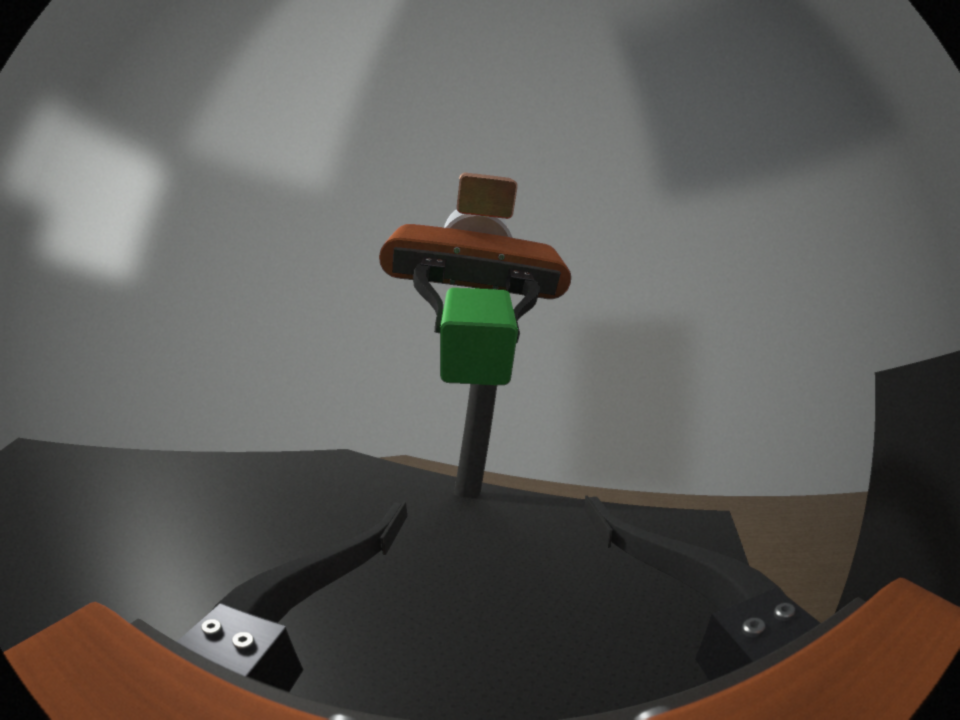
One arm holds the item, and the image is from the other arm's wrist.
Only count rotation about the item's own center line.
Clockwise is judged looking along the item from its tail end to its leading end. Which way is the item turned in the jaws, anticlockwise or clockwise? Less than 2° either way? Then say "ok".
clockwise

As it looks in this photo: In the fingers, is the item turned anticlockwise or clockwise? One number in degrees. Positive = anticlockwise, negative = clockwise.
5

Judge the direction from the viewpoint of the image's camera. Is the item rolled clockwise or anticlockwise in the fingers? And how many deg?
anticlockwise, 5°

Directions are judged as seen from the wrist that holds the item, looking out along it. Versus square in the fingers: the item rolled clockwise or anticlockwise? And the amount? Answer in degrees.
clockwise, 5°
